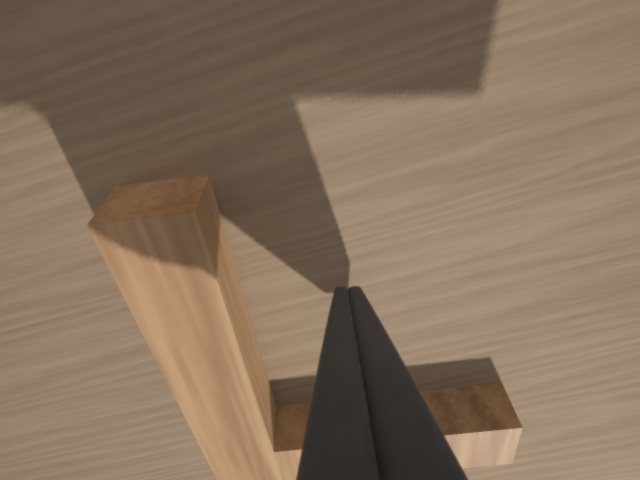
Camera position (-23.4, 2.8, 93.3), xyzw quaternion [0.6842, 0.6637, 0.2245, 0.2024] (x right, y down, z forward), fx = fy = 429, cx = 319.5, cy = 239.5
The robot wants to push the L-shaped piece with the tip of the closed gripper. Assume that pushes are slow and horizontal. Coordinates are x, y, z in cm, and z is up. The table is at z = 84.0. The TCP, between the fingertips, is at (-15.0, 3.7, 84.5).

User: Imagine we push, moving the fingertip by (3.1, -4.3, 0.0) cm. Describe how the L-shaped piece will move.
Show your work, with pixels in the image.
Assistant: The push goes from (347, 300) to (211, 376).
In the image, it goes mostly left.
The center of mass is at (297, 397). Projected to the push's height, it's at (297, 386).
The push's line passes above the center of mass.
Pushing left, above the center of mass, turns it counterclockwise.
Answer: It slides, and turns counterclockwise by about 20° (seen from above).
